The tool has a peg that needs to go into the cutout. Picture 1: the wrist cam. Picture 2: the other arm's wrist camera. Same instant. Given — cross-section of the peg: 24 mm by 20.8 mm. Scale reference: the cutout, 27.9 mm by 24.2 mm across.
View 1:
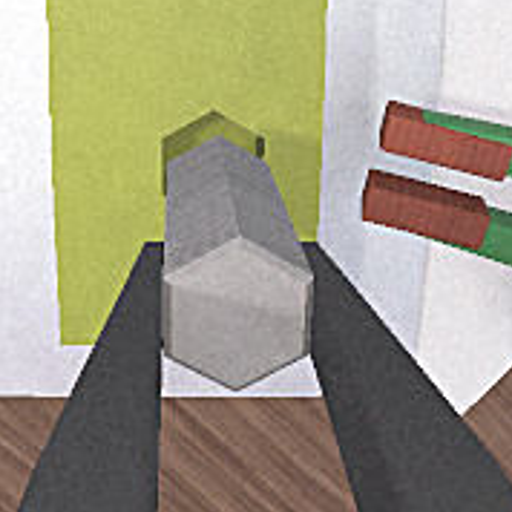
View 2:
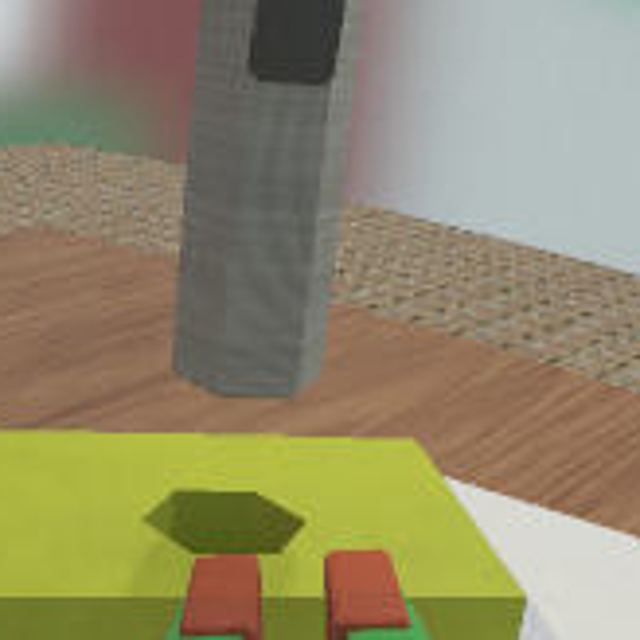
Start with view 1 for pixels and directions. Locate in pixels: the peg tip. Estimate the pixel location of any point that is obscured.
[217, 189]

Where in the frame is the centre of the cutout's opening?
[213, 167]

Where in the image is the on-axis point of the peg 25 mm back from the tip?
[223, 226]

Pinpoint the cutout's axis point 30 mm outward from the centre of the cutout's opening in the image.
[218, 202]

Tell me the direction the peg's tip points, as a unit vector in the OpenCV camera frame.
[0.00, -0.34, 0.94]

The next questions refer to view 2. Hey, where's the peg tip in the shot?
[246, 378]

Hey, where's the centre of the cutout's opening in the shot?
[224, 520]

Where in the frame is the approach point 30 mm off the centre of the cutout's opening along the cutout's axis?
[240, 346]

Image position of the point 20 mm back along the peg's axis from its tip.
[258, 255]

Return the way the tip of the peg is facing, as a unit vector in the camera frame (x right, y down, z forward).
[-0.10, 0.88, 0.47]

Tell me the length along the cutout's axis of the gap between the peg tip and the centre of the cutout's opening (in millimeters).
25

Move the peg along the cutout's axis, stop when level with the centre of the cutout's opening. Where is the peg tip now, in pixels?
[233, 520]

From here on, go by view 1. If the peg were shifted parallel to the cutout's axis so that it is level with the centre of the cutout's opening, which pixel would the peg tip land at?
[212, 161]

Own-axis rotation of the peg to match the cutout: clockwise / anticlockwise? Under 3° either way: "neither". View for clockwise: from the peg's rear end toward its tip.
neither

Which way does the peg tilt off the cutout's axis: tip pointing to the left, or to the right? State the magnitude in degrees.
0°

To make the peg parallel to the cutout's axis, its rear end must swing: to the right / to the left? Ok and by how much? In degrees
0°

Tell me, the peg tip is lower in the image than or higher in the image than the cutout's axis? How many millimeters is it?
1 mm higher

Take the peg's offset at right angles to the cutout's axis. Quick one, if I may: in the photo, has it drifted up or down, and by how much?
Up, 1 mm
